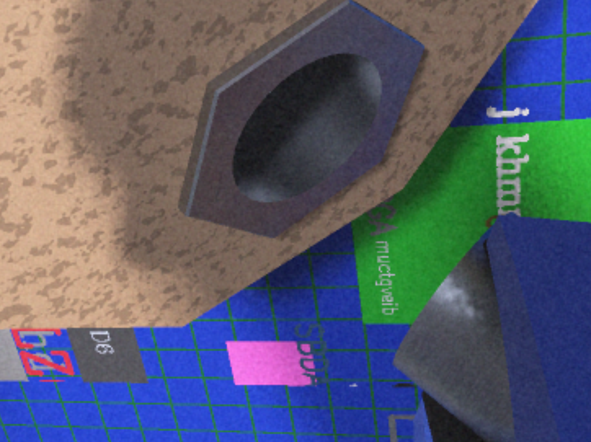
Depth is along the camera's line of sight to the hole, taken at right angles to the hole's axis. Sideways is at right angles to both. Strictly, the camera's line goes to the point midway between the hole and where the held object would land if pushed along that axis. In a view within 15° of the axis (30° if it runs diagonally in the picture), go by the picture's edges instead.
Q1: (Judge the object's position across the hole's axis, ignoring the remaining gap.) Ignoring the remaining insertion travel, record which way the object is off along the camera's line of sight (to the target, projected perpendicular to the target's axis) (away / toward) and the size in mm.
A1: Toward, 2 mm
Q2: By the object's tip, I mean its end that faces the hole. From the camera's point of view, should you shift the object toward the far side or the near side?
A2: The far side
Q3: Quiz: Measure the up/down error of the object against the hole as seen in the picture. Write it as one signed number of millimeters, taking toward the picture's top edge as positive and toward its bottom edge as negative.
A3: -2 mm
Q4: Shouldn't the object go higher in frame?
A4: Yes
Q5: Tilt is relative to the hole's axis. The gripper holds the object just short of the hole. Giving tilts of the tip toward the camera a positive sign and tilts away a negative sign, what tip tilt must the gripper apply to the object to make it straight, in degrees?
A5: -14°
